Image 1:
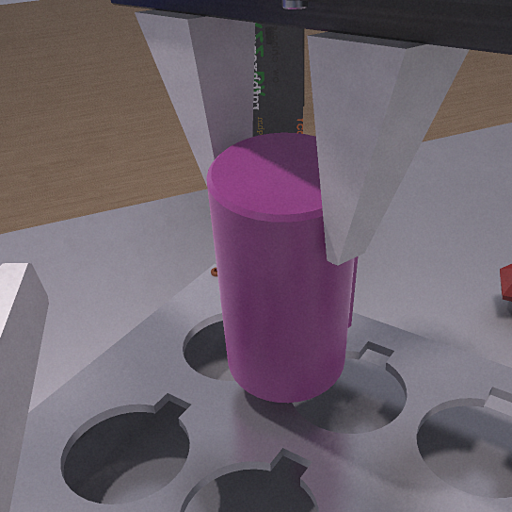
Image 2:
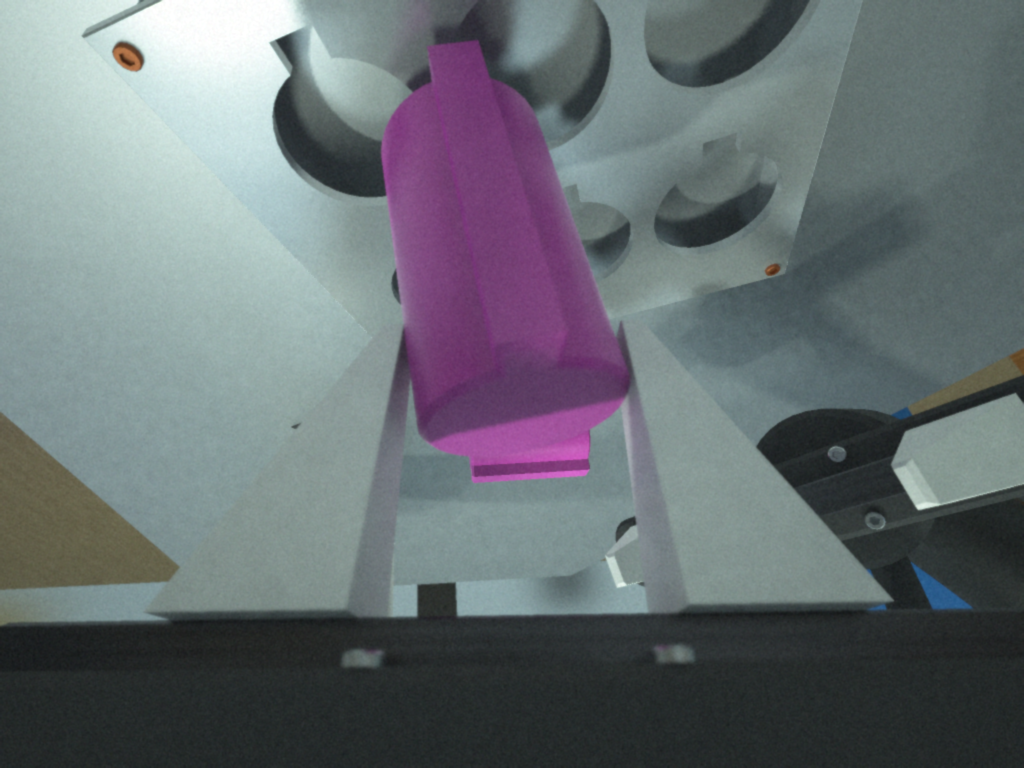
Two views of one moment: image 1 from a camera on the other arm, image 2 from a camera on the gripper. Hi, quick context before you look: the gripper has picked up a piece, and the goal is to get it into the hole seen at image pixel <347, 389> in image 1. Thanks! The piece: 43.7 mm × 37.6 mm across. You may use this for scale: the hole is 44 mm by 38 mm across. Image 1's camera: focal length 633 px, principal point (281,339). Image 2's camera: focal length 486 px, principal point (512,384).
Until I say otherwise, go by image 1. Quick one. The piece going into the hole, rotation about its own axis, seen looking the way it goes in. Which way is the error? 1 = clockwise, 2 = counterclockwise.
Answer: 1
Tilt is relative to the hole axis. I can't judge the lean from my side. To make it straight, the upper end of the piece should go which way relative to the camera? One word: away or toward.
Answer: away
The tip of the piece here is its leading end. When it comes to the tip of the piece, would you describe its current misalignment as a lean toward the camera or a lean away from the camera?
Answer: Away
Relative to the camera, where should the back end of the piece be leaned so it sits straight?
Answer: Away from the camera
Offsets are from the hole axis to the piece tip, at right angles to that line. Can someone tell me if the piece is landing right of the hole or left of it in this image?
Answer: It's landing left of it.
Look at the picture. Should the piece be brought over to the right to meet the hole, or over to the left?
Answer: right
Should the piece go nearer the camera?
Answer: Yes
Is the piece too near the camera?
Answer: No
